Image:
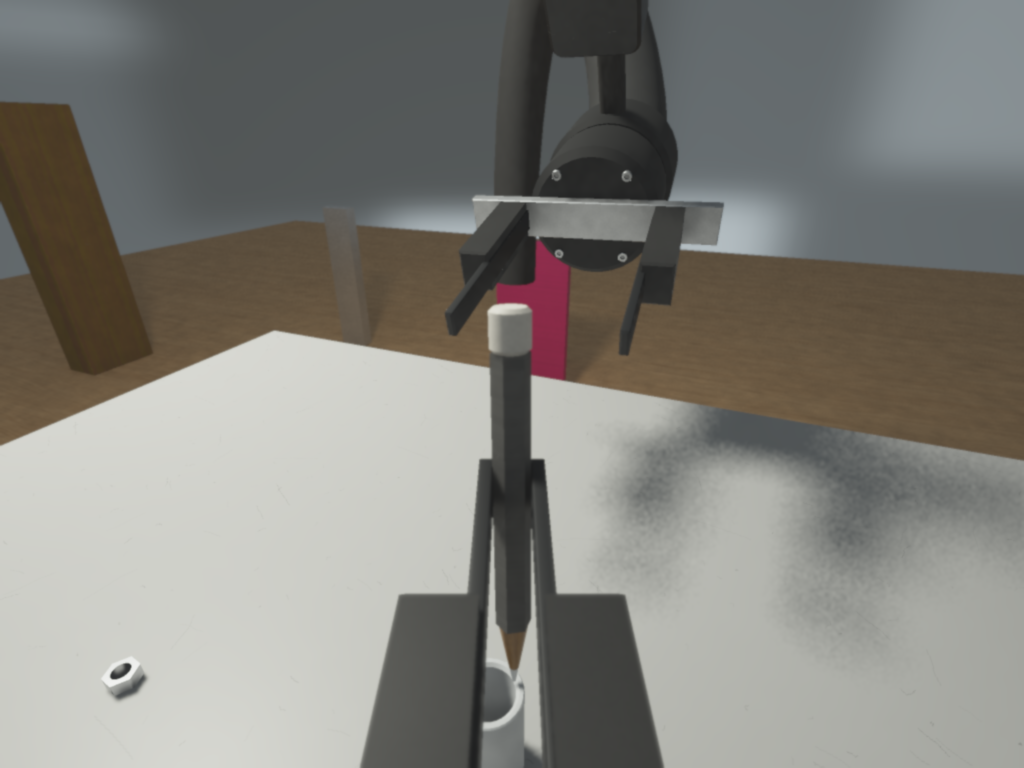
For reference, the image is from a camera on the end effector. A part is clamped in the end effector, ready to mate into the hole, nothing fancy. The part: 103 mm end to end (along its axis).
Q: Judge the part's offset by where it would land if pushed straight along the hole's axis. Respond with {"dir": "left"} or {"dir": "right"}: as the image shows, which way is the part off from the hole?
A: {"dir": "right"}
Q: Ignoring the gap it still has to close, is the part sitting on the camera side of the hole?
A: No
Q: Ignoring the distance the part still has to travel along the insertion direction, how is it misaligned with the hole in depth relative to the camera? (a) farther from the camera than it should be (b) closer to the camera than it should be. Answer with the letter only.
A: a
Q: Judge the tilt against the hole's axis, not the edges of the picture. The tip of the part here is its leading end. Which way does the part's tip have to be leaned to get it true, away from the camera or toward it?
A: Away
